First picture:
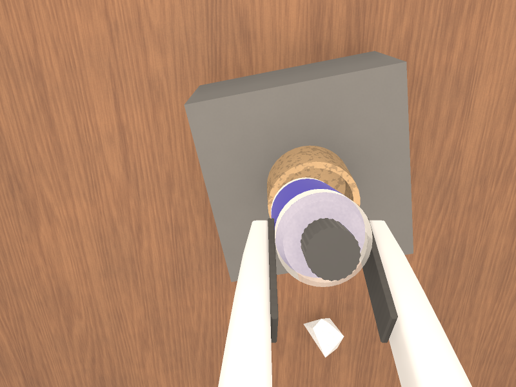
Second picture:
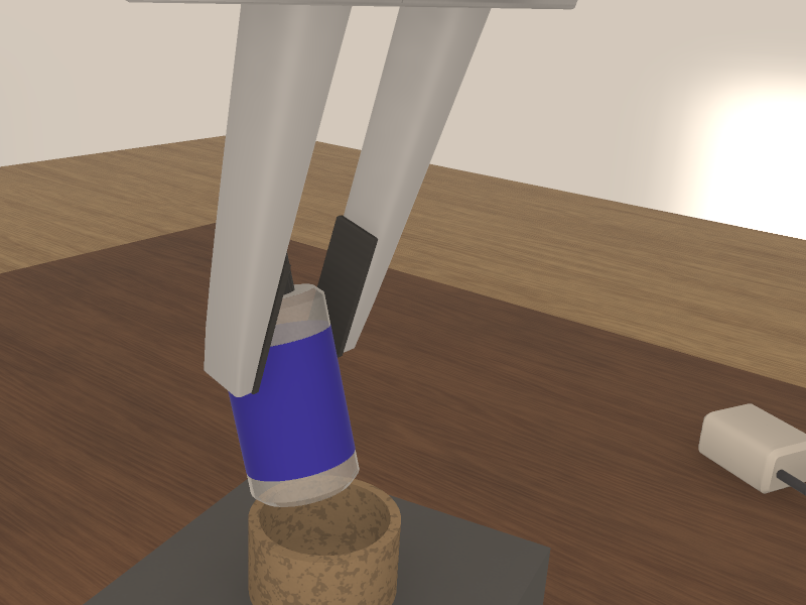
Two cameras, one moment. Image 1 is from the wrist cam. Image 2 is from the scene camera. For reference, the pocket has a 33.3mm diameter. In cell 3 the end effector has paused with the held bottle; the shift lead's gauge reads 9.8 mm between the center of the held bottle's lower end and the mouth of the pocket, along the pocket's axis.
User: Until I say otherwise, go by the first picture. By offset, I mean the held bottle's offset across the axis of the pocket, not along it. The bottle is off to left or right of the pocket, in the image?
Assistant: Left

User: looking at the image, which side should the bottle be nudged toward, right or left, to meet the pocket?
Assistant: right

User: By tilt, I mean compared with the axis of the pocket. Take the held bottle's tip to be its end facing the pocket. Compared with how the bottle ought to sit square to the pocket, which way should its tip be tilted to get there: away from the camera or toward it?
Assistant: Toward it

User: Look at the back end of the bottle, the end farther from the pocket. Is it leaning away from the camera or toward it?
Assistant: Toward it

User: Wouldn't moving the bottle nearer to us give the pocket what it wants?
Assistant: No

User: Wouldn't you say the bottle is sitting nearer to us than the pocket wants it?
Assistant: Yes
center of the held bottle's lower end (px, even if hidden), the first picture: [305, 211]
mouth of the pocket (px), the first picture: [313, 205]
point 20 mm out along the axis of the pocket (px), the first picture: [320, 228]
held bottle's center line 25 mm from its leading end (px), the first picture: [313, 224]
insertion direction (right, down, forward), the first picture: [0.00, -0.41, 0.91]
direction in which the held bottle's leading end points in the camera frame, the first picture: [0.00, -0.13, 0.99]
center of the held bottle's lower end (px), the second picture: [306, 486]
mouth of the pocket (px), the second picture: [325, 515]
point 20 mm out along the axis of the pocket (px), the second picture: [327, 446]
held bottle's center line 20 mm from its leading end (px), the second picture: [290, 410]
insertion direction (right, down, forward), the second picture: [-0.06, 0.94, 0.35]
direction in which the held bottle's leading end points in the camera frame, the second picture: [0.18, 0.97, 0.17]
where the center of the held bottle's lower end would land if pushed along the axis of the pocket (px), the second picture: [306, 520]
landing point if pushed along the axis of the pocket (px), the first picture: [302, 200]
